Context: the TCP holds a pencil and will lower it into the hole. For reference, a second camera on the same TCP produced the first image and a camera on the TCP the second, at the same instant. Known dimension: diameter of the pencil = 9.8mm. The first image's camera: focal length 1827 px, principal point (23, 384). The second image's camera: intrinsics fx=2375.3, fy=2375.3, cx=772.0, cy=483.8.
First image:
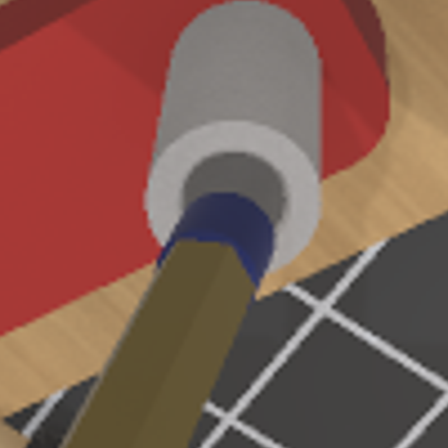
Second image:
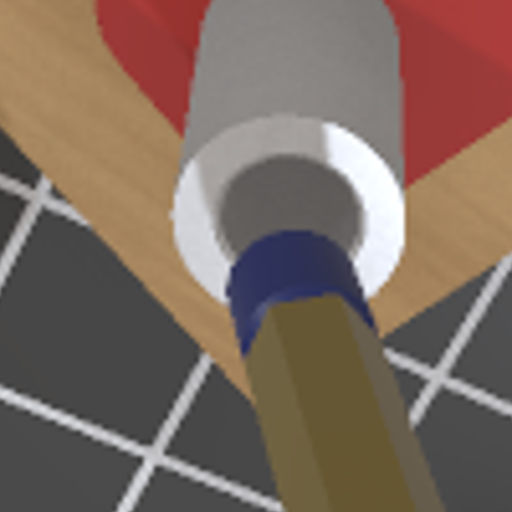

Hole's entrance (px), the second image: (290, 222)
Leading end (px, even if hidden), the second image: (290, 283)
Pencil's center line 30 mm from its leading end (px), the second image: (355, 486)
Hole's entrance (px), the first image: (233, 202)
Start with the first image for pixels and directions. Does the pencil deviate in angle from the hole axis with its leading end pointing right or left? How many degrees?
Right, 9.4°
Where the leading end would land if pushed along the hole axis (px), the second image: (293, 231)
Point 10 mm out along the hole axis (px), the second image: (286, 279)
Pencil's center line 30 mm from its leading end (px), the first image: (155, 380)
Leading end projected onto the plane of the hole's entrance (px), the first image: (231, 195)
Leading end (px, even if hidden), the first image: (228, 233)
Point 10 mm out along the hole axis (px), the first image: (229, 245)
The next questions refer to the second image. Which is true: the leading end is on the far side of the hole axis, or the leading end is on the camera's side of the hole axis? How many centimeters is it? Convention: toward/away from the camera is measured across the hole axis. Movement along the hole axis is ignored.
Far side, 0.08 cm
